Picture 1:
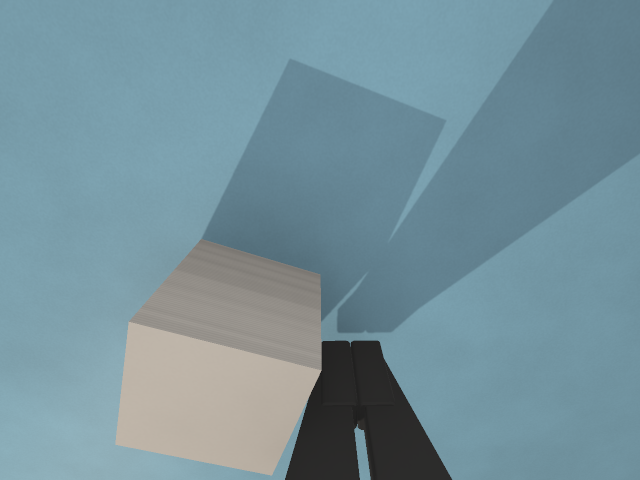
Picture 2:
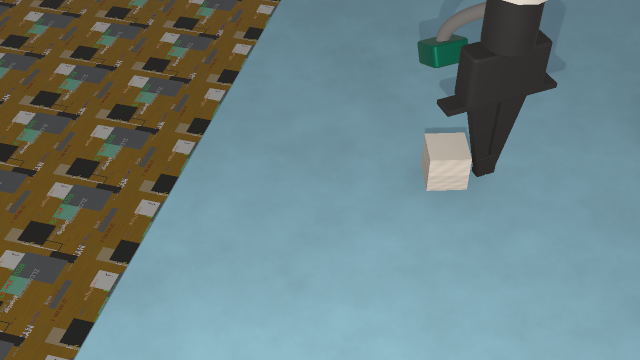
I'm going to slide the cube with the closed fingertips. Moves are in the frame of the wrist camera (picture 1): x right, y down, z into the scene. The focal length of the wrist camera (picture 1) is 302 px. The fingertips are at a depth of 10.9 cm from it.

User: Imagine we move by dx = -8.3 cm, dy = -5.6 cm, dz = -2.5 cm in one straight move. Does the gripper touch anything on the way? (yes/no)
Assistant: yes
